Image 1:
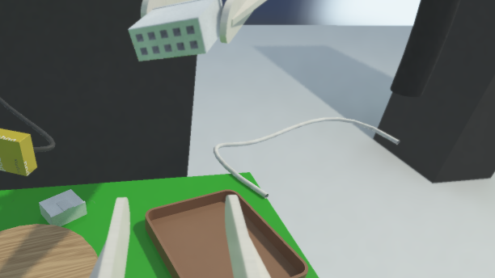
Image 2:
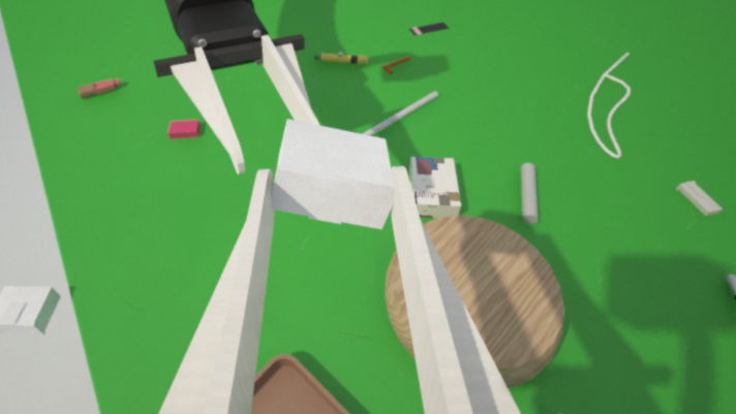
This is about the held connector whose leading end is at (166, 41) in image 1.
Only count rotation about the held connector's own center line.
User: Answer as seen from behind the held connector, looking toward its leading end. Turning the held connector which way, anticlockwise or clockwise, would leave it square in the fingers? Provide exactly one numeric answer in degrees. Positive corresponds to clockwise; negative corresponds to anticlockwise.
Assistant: -15
